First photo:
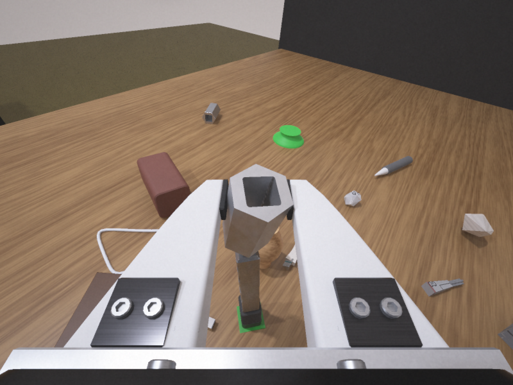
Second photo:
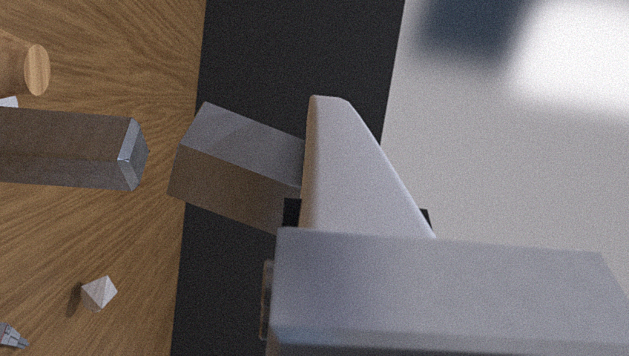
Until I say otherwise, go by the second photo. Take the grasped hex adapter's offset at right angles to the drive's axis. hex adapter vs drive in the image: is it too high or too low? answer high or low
high
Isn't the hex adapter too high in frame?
Yes
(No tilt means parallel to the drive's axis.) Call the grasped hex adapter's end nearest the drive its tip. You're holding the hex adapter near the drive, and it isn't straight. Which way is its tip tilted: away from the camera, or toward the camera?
away
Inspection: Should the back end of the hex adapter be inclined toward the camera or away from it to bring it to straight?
The back end should be inclined 2° away from the camera.
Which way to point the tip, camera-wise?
Toward the camera.
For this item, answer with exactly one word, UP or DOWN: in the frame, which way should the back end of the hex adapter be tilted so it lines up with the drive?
UP
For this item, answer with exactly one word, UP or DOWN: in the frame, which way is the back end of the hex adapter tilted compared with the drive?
DOWN
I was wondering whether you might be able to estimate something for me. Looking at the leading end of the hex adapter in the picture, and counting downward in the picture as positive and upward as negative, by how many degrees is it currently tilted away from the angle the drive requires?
-17°
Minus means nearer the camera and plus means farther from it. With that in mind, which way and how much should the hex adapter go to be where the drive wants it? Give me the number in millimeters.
-1.5 mm
